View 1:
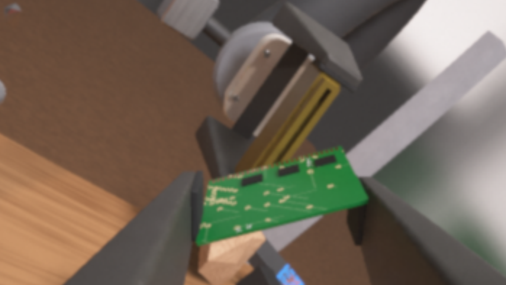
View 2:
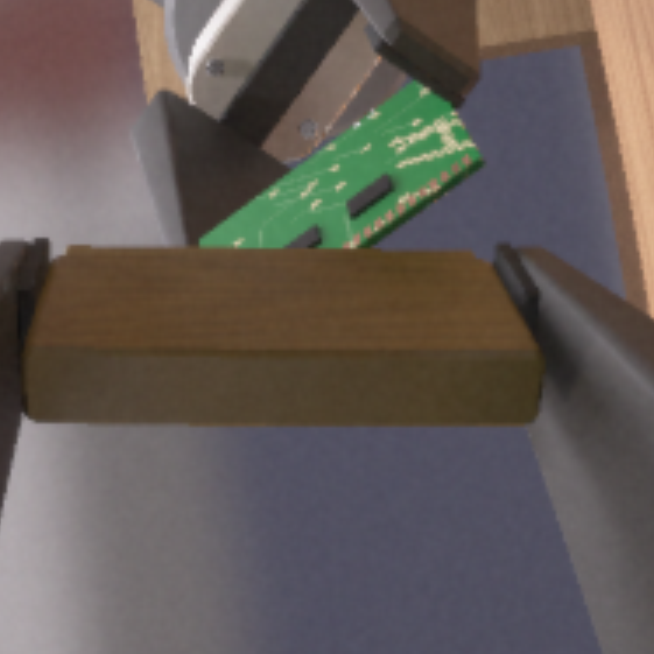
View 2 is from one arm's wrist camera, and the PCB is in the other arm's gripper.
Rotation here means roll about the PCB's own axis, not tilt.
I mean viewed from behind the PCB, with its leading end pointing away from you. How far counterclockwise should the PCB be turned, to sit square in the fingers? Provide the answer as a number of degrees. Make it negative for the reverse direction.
-17
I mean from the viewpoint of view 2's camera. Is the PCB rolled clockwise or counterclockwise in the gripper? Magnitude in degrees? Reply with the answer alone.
clockwise, 17°
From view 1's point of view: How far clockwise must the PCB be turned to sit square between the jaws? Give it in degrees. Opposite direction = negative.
17
